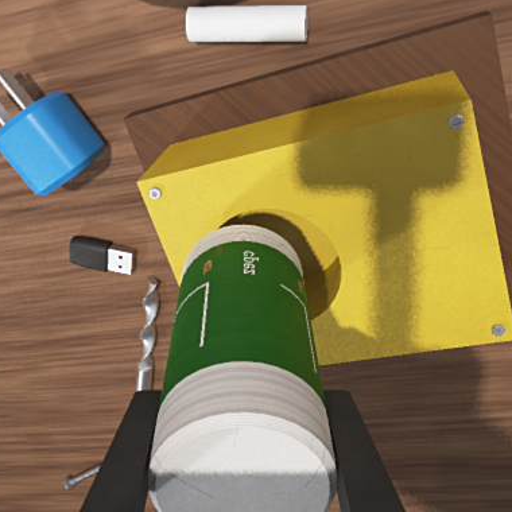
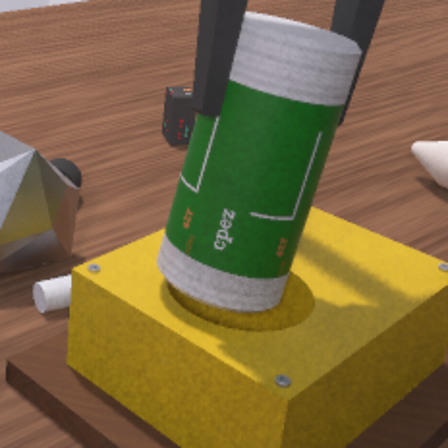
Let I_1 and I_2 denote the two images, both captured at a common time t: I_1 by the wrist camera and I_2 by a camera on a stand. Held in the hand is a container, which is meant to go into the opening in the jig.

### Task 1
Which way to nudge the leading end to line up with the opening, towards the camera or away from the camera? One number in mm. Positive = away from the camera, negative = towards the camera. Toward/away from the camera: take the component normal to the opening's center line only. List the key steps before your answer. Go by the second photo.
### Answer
The second photo: leading end at (216, 282), opening at (239, 288)
The first photo: leading end at (242, 274), opening at (271, 270)
Let g be the gap along the axis, d the offset away from the second photo's camera, and s the offset to the right in the second photo
s ≈ -7.8 mm
In the second photo it looks 0.8 mm out along the axis: 0.86 g + 0.51 d + 0.01 s = 0.8
In the first photo it looks 4.3 mm out along the axis: 0.54 g - 0.76 d + 0.37 s = 4.3
Solving: g = 4.7 mm, d = -6.1 mm
Answer: 6.1

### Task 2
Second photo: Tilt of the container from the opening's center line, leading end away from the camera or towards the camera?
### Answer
Towards

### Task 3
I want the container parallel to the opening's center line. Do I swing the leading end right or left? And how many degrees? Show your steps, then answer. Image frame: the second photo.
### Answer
Leading end at (216, 282)
50 mm back along its center line: (258, 145)
If it were straight, that would be at (233, 145)
The difference has a component of 23.9 px right
At about 3.21 px/mm, that's 23.9 / 3.21 = 7.4 mm
Its back end leans asin(7.4 / 50) = 9° that way, so its leading end points left
Answer: Right, 9°
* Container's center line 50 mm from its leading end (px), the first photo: (242, 370)
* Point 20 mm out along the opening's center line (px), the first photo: (263, 302)
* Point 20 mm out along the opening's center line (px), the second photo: (246, 237)
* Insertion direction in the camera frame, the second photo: [-0.04, 0.94, 0.35]
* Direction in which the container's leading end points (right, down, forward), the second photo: [-0.21, 0.94, 0.27]
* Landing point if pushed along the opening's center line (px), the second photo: (215, 293)
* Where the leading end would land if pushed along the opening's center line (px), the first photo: (244, 268)

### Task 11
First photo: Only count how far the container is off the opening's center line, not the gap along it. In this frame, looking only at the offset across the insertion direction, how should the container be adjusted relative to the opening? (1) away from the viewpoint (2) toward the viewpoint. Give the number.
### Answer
2

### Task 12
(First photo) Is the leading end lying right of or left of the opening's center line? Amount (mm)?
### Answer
Left, 9.7 mm

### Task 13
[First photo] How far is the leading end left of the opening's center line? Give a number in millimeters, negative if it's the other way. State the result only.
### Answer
9.7
